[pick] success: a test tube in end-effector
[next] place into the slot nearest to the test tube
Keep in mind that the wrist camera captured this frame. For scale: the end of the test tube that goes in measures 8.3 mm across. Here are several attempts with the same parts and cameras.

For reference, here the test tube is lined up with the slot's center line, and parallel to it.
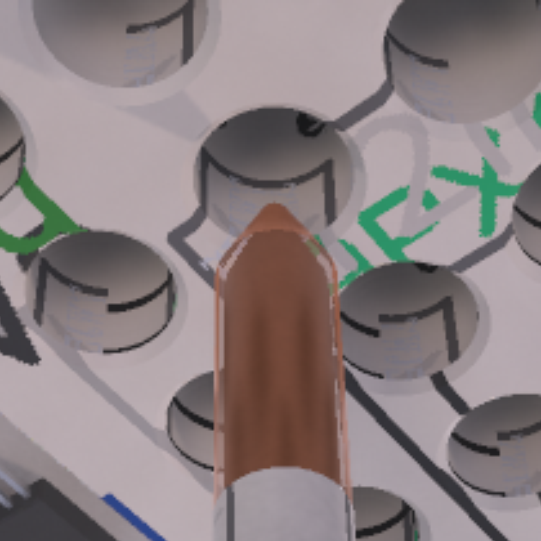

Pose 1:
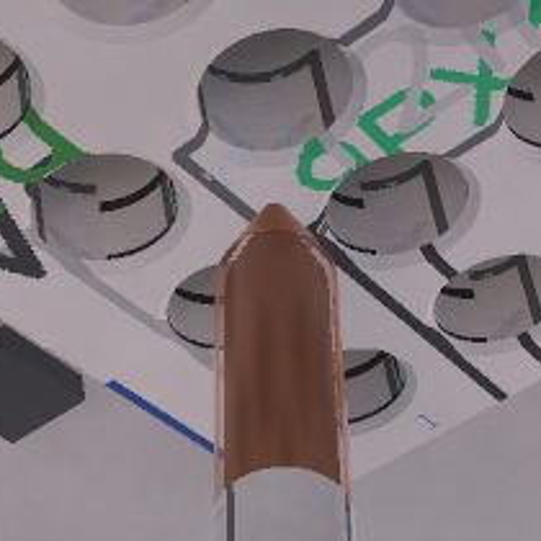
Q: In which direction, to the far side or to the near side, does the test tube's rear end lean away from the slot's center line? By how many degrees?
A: near side, 13°

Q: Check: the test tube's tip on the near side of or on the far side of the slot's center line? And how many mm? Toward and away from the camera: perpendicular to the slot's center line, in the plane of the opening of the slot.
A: far side, 0.4 mm
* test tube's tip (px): [274, 215]

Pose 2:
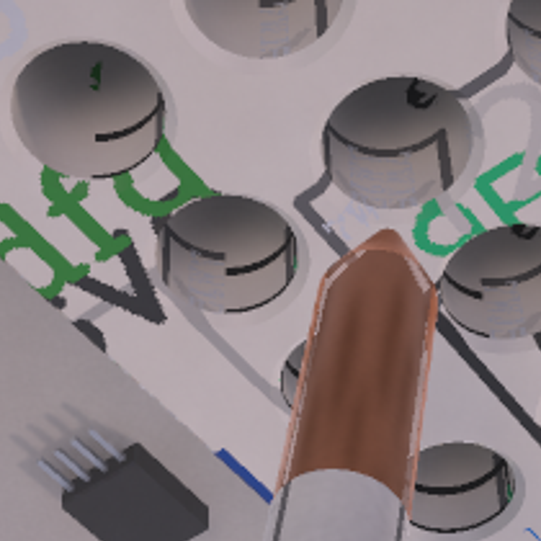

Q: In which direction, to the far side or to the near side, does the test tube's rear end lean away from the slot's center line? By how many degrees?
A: near side, 4°

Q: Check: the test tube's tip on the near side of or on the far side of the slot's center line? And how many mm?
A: near side, 1.2 mm
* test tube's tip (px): [387, 241]

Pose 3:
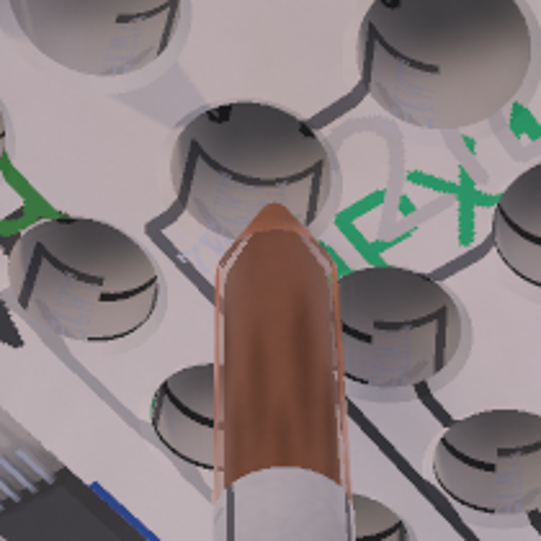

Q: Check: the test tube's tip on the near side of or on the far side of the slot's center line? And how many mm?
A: far side, 0.2 mm
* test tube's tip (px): [274, 215]

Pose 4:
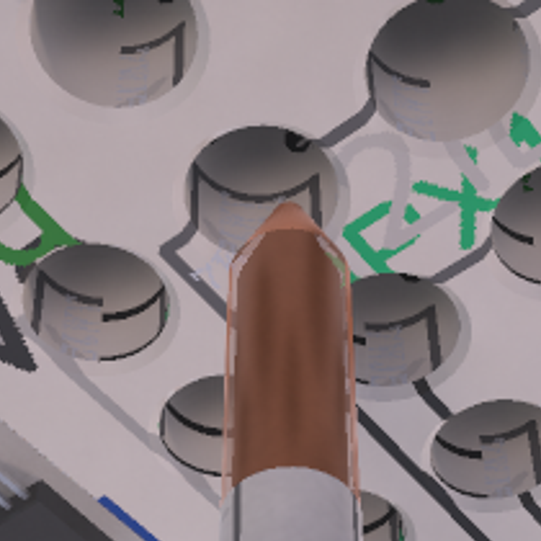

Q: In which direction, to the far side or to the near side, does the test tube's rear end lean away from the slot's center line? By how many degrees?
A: 0°

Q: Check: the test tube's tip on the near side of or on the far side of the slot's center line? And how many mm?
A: near side, 3.9 mm
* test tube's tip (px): [288, 213]

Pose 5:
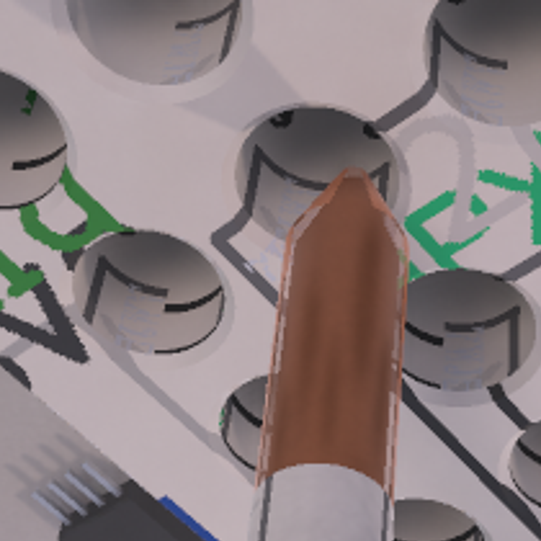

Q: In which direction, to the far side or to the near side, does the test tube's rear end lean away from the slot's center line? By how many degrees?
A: far side, 5°

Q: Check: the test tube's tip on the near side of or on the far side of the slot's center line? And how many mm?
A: near side, 1.7 mm
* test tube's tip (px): [353, 178]
